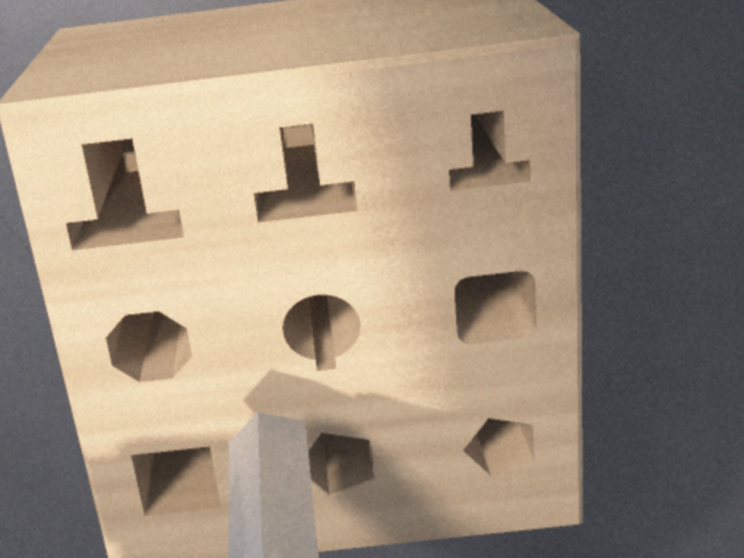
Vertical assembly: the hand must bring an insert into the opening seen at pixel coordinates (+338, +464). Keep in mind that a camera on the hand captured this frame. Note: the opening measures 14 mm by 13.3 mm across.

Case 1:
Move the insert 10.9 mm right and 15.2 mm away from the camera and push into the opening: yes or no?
No. Swing the insert's tail end 5° towards the camera, pivoting on its leading end. Turn it 7° counterclockwise, as seen from its tail end. Then make that move, and push it straight in.

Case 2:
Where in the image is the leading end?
[270, 440]

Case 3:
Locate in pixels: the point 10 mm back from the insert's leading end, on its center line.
[273, 499]

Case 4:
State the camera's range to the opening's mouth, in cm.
15.7 cm

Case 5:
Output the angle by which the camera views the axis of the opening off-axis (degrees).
47

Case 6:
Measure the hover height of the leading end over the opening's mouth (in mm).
9.1

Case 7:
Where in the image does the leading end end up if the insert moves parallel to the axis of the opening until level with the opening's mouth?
[270, 397]

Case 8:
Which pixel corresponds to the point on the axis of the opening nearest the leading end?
[343, 509]

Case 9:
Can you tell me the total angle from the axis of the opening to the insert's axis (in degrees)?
5
